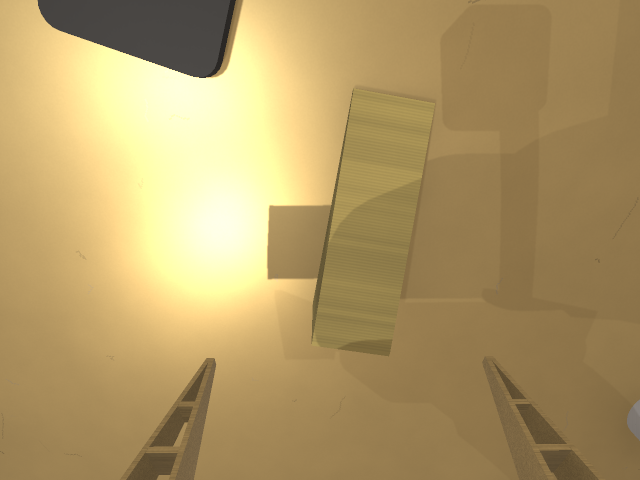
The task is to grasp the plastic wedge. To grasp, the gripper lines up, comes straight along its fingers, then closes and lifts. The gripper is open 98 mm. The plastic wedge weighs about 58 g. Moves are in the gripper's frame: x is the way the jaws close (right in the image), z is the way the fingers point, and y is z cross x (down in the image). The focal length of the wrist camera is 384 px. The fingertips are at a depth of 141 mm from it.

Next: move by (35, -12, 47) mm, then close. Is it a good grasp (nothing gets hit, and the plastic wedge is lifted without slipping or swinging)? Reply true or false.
true

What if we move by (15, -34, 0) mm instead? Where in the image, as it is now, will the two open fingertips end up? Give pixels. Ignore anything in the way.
(243, 295) and (557, 292)

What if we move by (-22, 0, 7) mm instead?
(161, 346) and (419, 344)
